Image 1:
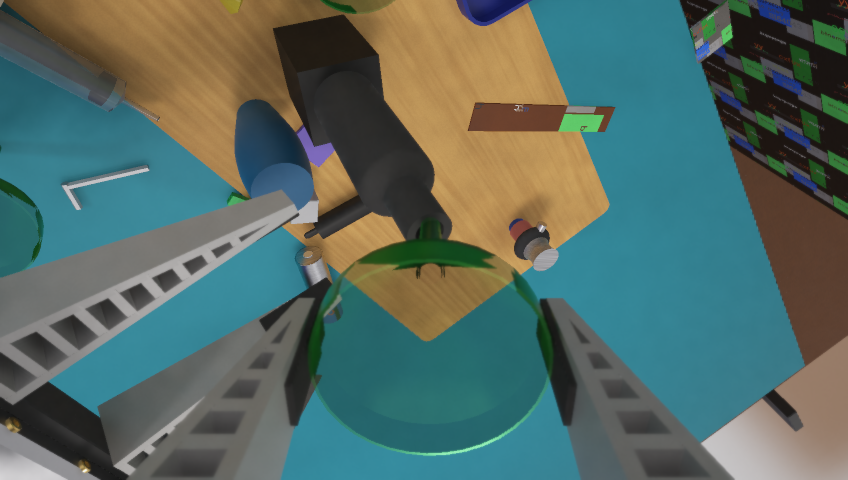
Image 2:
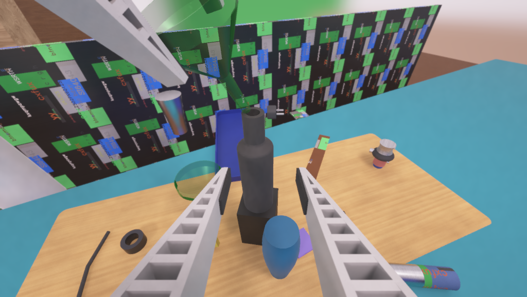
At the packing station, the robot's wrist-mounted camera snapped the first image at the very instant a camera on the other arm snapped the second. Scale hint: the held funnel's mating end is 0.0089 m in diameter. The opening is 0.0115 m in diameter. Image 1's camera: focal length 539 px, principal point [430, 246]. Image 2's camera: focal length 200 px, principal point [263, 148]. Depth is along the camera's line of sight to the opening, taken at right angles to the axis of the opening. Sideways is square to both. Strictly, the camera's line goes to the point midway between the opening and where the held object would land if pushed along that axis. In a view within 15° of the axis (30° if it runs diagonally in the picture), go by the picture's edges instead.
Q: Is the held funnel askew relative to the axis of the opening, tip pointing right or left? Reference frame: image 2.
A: right
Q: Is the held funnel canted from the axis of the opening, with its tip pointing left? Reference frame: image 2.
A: no
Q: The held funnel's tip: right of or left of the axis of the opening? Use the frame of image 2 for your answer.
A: left
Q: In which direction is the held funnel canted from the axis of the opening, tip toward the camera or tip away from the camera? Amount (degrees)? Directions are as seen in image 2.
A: away, 17 degrees
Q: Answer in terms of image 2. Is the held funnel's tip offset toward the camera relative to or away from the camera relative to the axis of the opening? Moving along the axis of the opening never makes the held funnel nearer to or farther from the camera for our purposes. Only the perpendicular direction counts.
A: away
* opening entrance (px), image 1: [429, 232]
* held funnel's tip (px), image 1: [430, 226]
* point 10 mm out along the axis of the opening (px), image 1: [440, 249]
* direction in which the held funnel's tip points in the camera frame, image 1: [0.00, -0.44, 0.90]
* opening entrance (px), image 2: [252, 112]
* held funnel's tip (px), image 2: [246, 109]
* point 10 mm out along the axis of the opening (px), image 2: [252, 100]
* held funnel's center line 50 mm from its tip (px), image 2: [210, 55]
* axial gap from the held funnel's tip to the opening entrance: 2.0 mm
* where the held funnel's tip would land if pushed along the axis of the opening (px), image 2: [246, 112]
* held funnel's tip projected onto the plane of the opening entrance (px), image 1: [428, 223]
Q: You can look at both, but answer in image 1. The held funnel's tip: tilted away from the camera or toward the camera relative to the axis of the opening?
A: away
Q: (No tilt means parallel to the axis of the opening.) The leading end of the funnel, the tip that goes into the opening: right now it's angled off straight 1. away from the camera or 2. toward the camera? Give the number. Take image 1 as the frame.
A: 1
